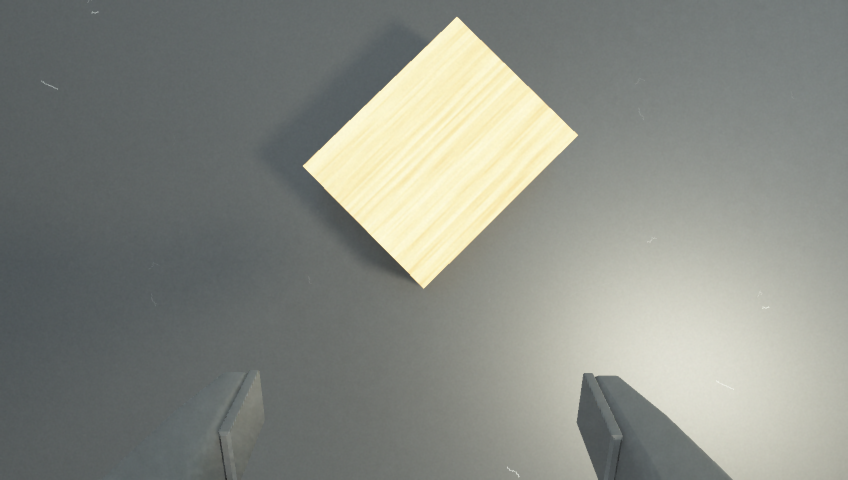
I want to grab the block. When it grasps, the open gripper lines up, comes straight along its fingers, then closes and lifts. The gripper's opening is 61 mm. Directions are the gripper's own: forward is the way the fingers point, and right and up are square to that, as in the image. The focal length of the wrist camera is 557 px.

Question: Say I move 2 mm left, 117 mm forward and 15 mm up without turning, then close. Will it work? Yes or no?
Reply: No

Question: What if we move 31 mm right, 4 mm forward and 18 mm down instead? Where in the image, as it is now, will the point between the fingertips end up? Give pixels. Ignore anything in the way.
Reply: (566, 455)

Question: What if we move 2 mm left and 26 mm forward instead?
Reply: (415, 327)

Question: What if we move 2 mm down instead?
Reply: (421, 404)

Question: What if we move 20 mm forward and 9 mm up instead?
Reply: (420, 304)

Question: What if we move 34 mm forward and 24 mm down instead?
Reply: (421, 392)

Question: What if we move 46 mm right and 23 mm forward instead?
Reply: (620, 335)

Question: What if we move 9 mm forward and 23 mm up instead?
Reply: (423, 266)
